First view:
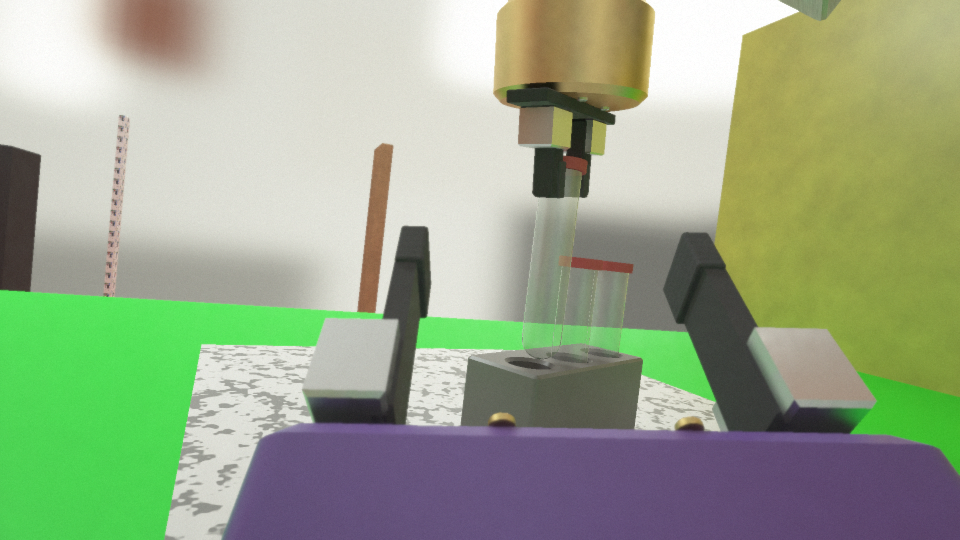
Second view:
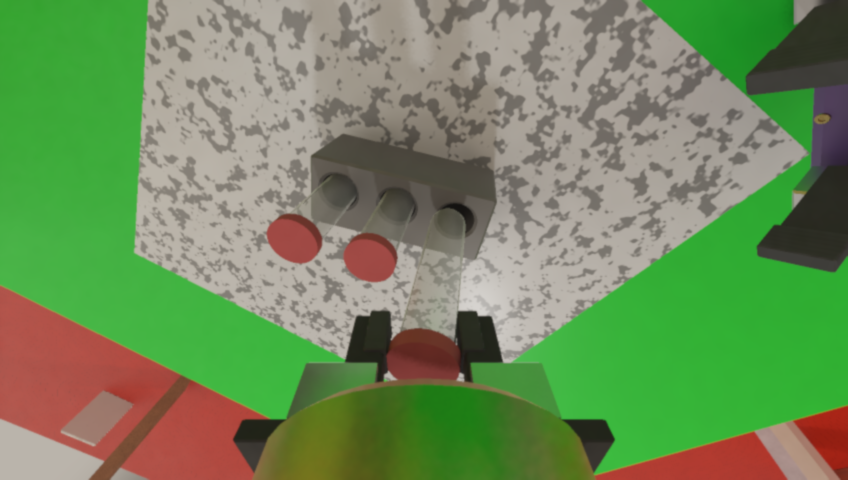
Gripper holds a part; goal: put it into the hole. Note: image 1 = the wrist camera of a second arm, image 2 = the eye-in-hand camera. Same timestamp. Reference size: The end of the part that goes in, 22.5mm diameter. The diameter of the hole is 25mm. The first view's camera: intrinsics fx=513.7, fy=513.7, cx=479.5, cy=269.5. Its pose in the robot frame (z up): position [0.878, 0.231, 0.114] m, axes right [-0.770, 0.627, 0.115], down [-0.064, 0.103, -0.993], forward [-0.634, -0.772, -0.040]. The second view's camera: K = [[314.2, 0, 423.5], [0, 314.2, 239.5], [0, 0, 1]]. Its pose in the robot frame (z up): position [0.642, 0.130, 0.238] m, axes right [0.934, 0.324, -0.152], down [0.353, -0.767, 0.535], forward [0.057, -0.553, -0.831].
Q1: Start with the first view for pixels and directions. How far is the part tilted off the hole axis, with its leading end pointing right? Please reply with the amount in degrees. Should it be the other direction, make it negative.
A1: 0
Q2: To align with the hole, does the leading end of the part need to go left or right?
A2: Left
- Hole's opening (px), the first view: [529, 362]
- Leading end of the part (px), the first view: [539, 358]
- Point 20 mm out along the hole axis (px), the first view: [533, 328]
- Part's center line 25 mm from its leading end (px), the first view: [544, 315]
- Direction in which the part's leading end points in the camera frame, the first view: [-0.11, 0.99, 0.04]
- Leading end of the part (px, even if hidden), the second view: [449, 218]
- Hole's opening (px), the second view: [455, 221]
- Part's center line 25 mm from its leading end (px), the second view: [445, 238]
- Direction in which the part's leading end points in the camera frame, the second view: [0.15, -0.53, 0.83]
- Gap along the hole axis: 2.8 mm
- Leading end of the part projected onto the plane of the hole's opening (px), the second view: [449, 216]
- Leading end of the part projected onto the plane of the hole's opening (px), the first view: [538, 363]
